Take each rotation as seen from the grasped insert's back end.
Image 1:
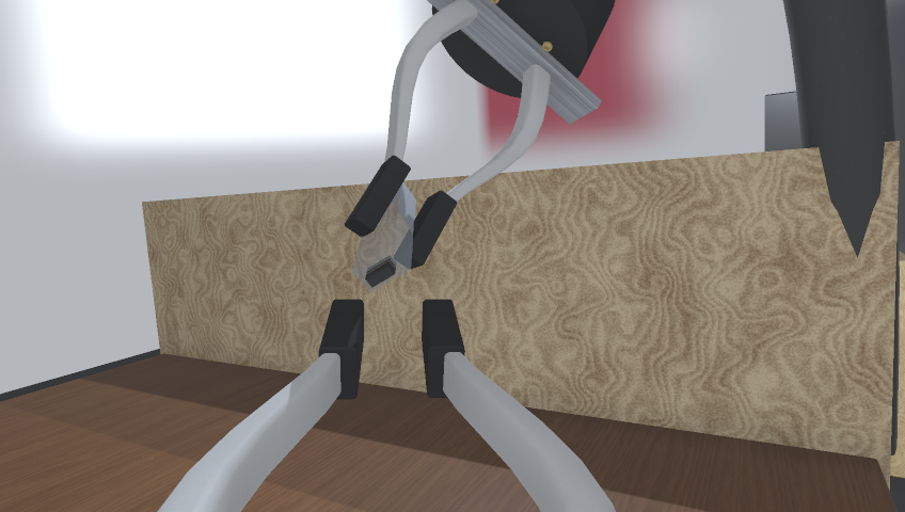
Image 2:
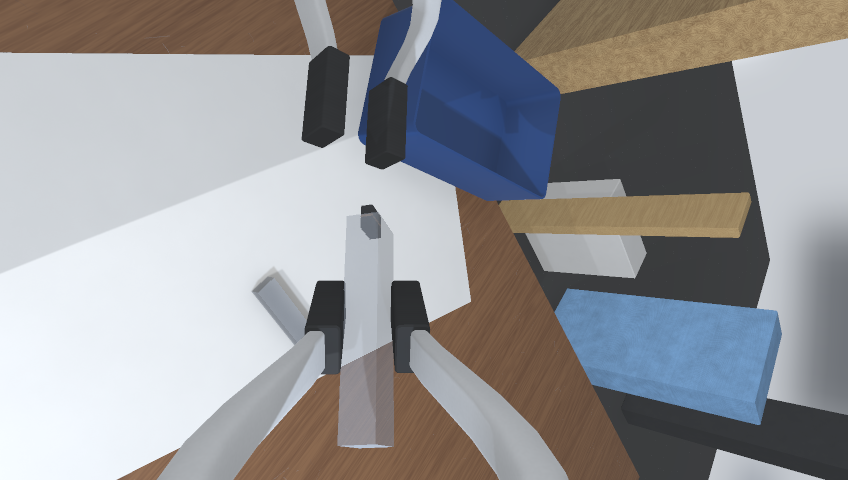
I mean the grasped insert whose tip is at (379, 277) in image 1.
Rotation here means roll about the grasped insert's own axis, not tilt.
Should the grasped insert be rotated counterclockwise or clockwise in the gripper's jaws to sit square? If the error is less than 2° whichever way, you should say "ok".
Clockwise

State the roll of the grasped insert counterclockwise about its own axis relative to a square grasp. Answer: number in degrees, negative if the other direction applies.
19

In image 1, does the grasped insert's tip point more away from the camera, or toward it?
Toward
